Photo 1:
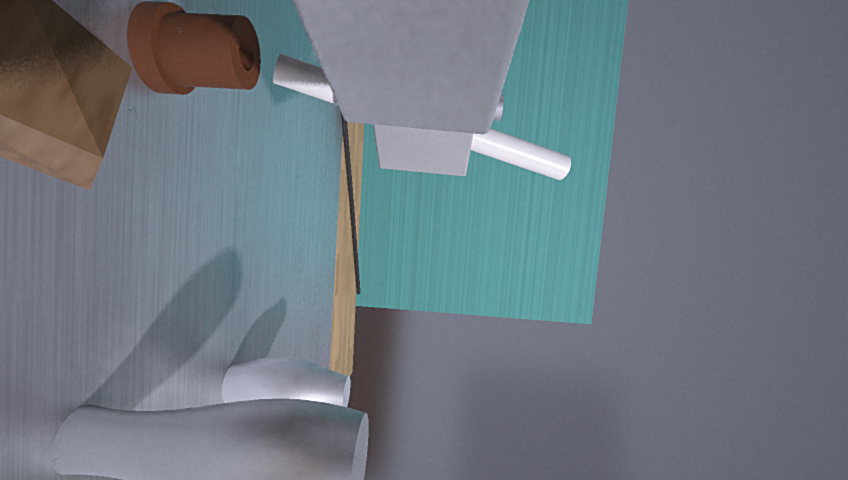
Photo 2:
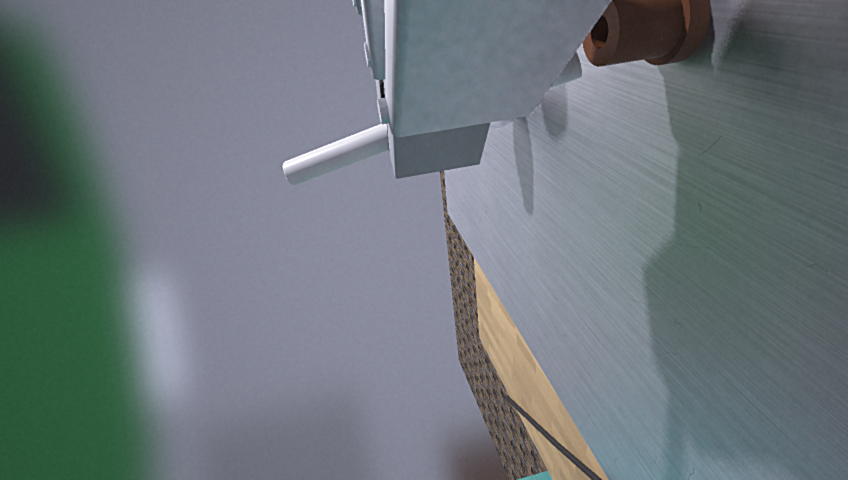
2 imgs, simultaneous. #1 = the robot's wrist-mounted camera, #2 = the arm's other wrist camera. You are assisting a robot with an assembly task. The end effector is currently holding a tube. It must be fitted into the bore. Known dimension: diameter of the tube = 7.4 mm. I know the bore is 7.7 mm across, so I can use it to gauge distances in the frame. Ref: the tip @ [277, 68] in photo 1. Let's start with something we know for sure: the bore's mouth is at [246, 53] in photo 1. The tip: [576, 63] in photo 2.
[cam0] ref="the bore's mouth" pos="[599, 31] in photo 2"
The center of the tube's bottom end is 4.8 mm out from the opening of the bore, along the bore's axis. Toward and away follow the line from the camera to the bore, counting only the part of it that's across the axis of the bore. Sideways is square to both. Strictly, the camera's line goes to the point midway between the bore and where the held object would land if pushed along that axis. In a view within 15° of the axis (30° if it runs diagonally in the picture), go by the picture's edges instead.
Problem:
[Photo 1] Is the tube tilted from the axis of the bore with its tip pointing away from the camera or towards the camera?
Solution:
towards
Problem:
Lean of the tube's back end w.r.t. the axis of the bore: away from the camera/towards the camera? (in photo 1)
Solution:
away
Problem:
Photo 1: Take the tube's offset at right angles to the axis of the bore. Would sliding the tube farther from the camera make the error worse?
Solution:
Yes
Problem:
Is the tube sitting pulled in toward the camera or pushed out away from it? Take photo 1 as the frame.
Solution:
Pushed out away from the camera, 6.3 mm.
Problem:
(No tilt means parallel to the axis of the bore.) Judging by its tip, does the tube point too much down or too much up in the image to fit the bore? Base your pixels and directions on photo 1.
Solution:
up
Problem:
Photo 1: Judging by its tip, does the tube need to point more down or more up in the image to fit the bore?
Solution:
down
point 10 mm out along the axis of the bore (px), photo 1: [288, 55]
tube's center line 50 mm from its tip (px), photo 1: [460, 131]
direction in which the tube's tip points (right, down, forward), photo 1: [-0.94, -0.26, -0.23]
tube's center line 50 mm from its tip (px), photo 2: [395, 133]
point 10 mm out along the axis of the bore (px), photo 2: [561, 37]
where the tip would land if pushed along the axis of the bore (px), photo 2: [594, 60]
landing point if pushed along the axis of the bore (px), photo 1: [258, 67]
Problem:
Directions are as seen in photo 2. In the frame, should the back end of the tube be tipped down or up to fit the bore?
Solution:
up
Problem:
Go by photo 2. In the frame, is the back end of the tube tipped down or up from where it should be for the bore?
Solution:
down
